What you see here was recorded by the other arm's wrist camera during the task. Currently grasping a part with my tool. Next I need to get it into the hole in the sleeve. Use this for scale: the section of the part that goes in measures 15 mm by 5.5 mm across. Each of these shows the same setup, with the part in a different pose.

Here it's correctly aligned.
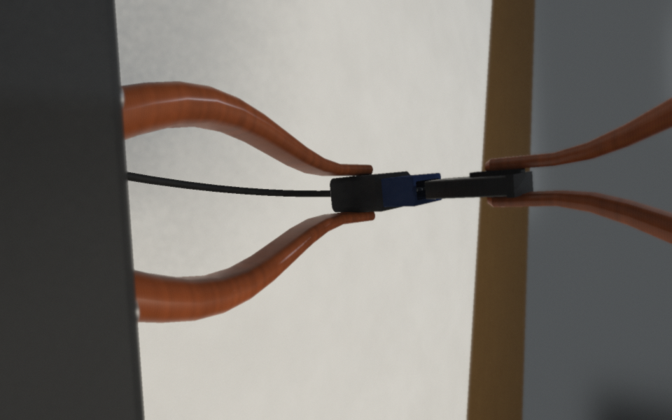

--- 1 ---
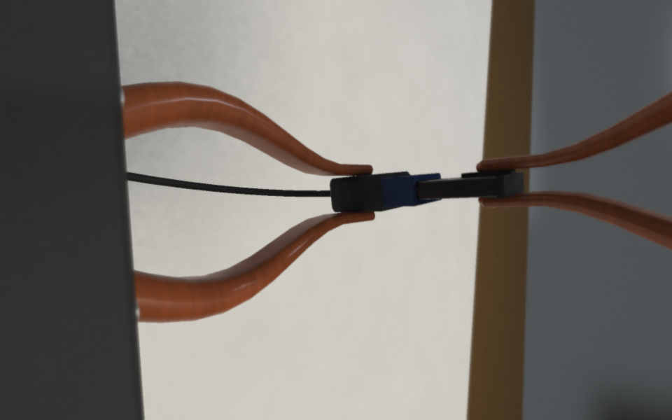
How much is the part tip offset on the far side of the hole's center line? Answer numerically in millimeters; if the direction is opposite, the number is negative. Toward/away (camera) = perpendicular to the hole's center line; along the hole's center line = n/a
0.0
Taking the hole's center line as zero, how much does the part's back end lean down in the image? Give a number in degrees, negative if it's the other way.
0
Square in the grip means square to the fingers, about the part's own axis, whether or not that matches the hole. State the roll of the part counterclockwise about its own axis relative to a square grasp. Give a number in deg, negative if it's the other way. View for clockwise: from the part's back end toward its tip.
0
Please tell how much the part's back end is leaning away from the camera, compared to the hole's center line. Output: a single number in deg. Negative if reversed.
0

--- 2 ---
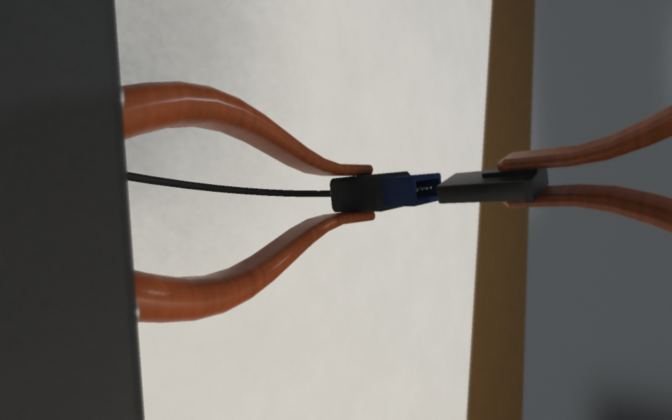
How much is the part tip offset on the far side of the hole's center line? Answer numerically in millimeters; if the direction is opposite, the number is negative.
-1.6
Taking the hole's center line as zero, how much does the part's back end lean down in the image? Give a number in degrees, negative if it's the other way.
0
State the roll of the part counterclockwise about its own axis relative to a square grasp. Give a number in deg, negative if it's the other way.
0
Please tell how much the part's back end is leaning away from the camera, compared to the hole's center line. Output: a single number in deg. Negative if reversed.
1
